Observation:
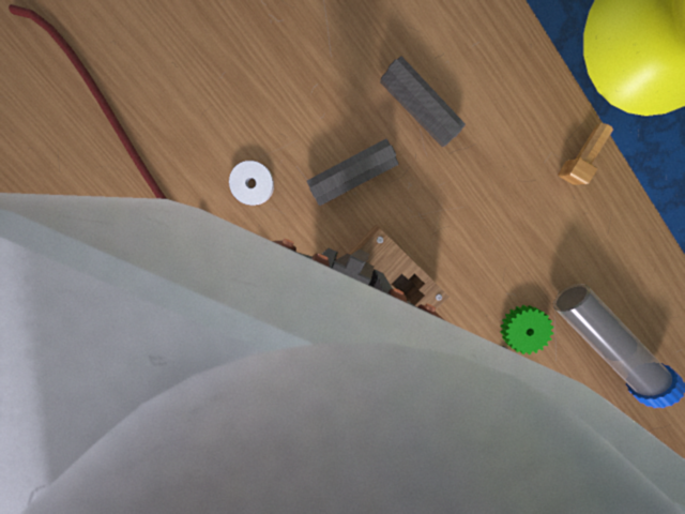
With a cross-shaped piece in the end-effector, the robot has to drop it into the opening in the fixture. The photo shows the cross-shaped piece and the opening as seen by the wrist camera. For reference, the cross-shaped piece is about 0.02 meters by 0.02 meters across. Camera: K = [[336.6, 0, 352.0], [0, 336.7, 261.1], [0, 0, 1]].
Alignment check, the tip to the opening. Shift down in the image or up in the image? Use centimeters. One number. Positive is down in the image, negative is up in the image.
1.8
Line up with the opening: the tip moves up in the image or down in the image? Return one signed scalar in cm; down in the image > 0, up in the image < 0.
1.8
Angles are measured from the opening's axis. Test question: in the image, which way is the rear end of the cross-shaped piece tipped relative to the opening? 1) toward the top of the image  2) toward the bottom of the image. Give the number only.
1
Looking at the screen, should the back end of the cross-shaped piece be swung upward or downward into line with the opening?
downward
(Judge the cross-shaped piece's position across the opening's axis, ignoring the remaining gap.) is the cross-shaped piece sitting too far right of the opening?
no
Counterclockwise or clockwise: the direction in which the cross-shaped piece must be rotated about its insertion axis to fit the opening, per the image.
clockwise
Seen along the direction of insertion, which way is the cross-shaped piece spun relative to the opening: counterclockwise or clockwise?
It's spun counterclockwise.
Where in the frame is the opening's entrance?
(408, 290)
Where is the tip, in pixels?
(358, 264)
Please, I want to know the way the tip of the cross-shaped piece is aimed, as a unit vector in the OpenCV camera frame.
[0.09, -0.08, 0.99]
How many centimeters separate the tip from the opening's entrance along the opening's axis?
0.1 cm
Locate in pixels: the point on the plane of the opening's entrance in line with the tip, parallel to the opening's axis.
(358, 264)
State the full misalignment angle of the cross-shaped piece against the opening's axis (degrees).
8°
